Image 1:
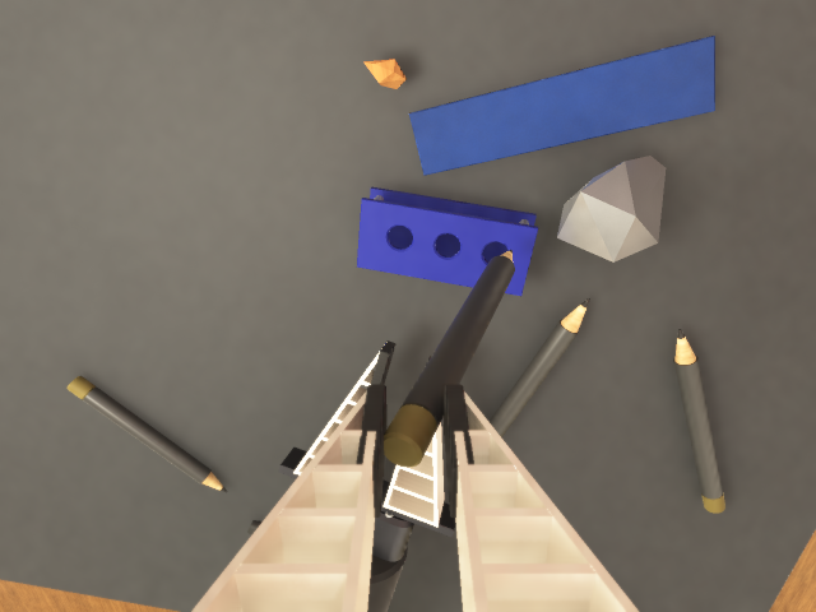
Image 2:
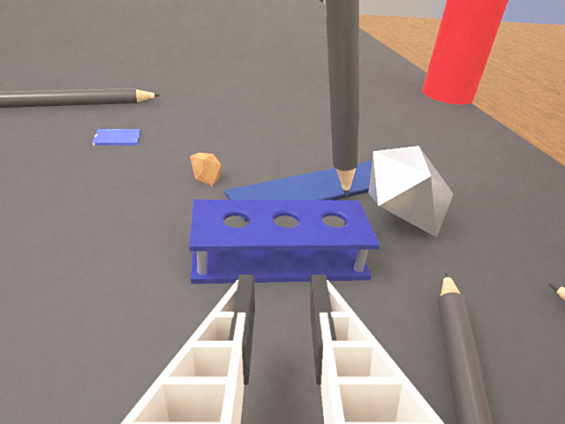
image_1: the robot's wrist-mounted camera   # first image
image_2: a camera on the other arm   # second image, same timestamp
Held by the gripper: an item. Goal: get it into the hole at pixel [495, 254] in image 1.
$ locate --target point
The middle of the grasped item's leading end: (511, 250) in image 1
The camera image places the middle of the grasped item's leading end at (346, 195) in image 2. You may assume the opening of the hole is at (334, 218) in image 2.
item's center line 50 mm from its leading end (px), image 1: (485, 297)
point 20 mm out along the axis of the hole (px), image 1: (494, 269)
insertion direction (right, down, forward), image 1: [0.15, -0.46, 0.87]
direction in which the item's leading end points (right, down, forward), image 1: [0.36, -0.49, 0.79]
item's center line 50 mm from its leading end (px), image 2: (344, 110)
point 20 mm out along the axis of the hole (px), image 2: (340, 186)
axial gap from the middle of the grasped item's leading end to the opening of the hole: 10 mm
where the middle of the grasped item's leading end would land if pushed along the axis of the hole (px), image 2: (343, 210)
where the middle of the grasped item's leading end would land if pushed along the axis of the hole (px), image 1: (510, 243)
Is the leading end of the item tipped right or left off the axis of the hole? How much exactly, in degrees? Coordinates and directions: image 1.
right, 12.7 degrees
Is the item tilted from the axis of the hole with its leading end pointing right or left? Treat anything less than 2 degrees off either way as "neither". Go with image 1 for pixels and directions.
right
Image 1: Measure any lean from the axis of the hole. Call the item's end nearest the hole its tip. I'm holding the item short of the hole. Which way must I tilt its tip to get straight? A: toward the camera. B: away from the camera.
B
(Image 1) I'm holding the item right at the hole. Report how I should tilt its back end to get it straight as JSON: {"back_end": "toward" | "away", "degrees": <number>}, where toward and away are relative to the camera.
{"back_end": "toward", "degrees": 2.4}
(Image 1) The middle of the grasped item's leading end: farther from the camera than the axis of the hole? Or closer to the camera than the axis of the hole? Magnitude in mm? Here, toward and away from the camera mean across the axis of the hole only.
closer, 6 mm
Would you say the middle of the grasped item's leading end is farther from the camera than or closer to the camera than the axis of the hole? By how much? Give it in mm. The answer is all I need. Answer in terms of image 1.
closer, 6 mm
